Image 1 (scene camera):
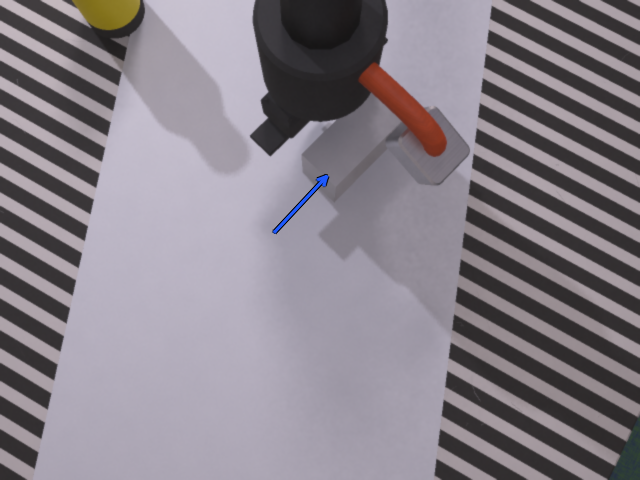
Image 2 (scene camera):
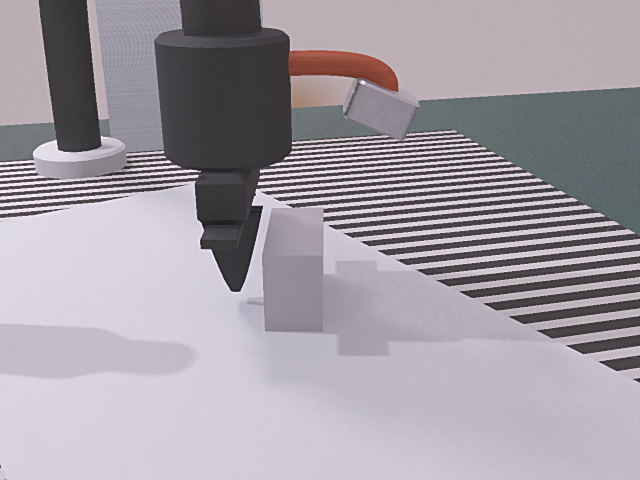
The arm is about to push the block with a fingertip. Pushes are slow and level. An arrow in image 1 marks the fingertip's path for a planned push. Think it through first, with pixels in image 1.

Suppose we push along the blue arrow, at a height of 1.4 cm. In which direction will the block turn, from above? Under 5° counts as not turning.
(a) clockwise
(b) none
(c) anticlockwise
Center of mass: (355, 142)
Path: (274, 231) to (326, 176)
The line of the push goes through the center of mass.
That leaves almost no lever to turn it.
Answer: b
